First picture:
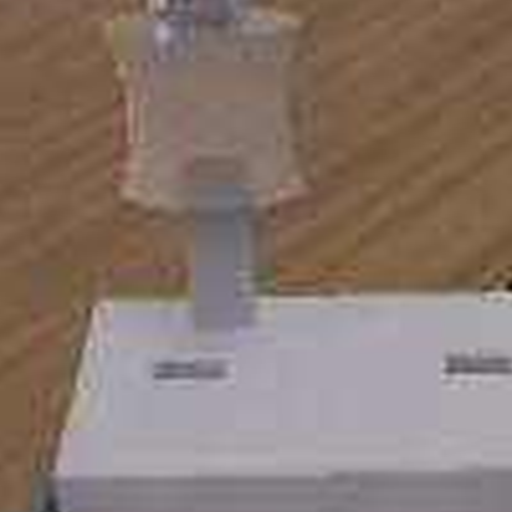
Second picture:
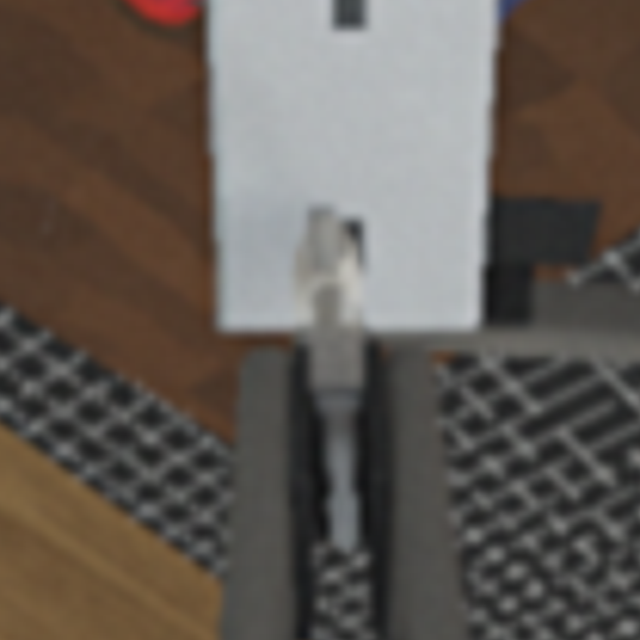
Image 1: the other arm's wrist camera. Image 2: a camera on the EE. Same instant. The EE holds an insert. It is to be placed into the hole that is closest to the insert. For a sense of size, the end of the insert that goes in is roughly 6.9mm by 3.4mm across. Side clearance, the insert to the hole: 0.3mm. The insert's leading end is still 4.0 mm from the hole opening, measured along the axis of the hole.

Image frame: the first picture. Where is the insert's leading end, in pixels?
(226, 321)

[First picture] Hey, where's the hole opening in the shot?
(189, 367)

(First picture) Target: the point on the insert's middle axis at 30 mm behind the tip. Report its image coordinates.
(203, 54)

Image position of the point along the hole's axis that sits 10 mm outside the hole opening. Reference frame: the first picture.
(181, 288)

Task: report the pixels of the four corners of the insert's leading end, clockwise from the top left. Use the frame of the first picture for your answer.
(195, 313), (257, 311), (257, 328), (194, 330)

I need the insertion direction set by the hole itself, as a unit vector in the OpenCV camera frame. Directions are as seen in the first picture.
[0.00, 0.77, 0.64]

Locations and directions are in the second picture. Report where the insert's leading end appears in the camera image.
(322, 231)

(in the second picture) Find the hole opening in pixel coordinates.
(346, 248)

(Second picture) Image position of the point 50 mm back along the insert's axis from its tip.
(338, 447)

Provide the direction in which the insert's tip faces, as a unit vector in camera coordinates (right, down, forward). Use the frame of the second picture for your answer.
[-0.06, -0.50, 0.86]

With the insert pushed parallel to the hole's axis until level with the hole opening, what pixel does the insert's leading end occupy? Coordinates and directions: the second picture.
(322, 217)

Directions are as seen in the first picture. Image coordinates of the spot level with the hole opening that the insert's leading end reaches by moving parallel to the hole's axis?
(228, 351)

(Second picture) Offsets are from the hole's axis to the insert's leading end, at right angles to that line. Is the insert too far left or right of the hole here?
left

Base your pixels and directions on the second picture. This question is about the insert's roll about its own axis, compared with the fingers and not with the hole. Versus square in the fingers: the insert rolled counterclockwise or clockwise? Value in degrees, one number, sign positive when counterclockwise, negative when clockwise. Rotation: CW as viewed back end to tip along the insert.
0

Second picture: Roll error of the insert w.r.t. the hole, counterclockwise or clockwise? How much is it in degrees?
Counterclockwise, 1°

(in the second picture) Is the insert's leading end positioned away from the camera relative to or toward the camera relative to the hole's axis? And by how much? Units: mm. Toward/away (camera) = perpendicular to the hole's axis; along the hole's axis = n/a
Toward, 4.2 mm

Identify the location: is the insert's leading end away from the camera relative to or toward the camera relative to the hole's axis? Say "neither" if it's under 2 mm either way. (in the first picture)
Away

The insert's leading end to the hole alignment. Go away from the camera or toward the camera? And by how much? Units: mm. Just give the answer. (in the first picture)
Toward, 2.6 mm
